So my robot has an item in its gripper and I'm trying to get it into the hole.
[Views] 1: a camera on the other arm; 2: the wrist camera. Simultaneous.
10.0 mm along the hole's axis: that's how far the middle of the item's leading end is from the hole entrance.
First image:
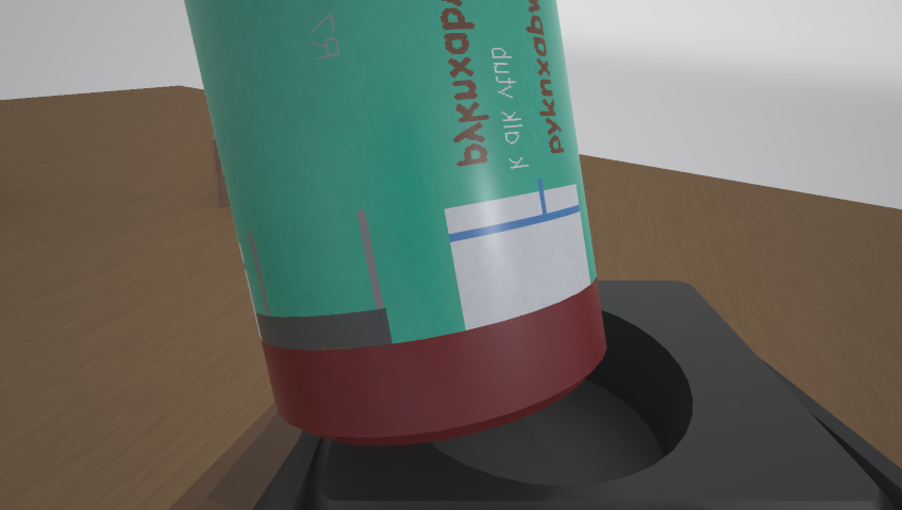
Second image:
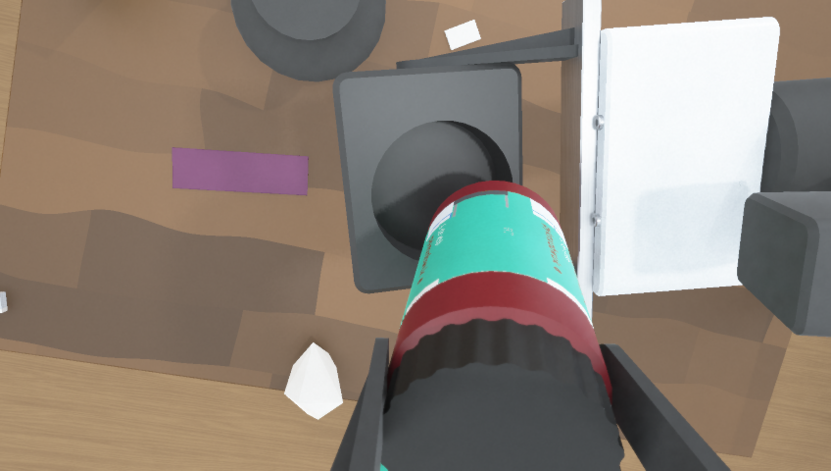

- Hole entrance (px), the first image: (535, 365)
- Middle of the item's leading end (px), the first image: (443, 370)
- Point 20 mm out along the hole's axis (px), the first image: (543, 264)
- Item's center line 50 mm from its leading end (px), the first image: (377, 12)
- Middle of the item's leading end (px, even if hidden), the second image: (493, 241)
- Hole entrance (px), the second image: (443, 195)
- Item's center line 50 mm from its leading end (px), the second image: (494, 328)
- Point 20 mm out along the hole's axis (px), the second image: (457, 205)
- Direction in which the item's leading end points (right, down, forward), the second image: [0.15, -0.43, 0.89]
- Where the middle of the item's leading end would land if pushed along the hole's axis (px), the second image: (484, 234)
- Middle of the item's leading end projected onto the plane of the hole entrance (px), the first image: (444, 424)

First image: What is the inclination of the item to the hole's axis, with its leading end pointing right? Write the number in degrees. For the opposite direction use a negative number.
12

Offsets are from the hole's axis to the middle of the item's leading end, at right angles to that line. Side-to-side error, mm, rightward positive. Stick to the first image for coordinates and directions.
-14.4 mm

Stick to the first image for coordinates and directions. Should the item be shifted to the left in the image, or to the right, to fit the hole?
It should be shifted to the right.

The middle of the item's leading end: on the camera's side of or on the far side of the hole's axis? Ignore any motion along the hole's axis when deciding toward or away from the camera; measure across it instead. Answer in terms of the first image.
Camera's side

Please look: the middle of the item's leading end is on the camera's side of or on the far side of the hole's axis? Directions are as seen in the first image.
Camera's side

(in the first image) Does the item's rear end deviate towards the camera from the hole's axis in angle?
No
